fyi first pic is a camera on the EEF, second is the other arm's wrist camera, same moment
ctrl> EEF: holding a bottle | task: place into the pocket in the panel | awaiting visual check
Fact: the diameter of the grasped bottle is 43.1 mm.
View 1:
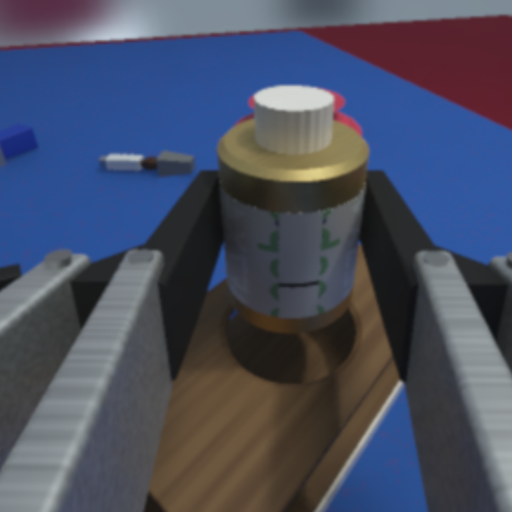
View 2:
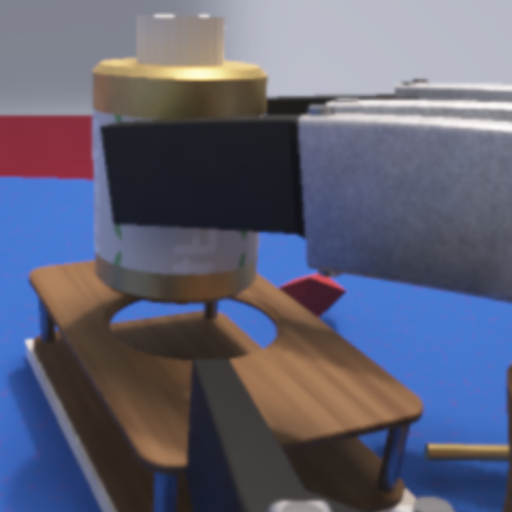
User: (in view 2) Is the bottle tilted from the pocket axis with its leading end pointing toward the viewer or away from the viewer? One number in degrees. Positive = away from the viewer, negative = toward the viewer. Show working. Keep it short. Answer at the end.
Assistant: If it were straight, the bottle would be seen about 69° from end-on
It's seen about 70° from end-on
Its tail end leans 70 - 69 = 1° away from the viewer, so its leading end points toward the viewer
Answer: -1
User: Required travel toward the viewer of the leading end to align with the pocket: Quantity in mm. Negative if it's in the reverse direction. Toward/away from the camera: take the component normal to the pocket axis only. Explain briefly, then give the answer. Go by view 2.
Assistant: View 2: leading end at (175, 277), pocket at (193, 319)
View 1: leading end at (290, 288), pocket at (291, 323)
Let g be the gap along the axis, d the offset away from view 2's camera, and s the offset to the right in view 2
s ≈ -5.3 mm
In view 2 it looks 11.0 mm out along the axis: 0.91 g + 0.41 d + 0.01 s = 11.0
In view 1 it looks -0.2 mm across the axis (right is positive): 0.89 d + 0.46 s = -0.2
Solving: g = 11.0 mm, d = 2.5 mm
Answer: 2.5
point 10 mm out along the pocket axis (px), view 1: (290, 302)
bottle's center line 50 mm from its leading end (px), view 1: (292, 159)
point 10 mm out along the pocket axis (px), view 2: (195, 284)
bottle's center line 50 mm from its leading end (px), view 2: (179, 89)
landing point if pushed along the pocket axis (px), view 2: (174, 314)
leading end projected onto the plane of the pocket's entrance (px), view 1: (290, 311)
